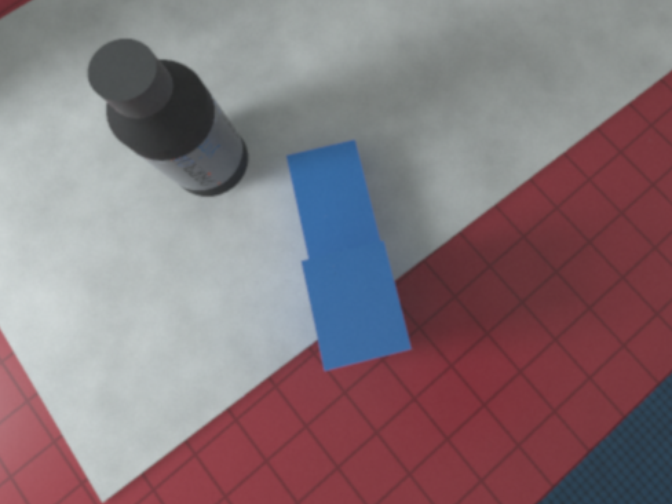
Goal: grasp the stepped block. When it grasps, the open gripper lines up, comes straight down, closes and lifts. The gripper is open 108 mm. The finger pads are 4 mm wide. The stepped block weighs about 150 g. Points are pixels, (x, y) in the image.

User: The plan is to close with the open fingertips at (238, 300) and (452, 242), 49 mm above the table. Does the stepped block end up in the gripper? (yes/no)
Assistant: yes
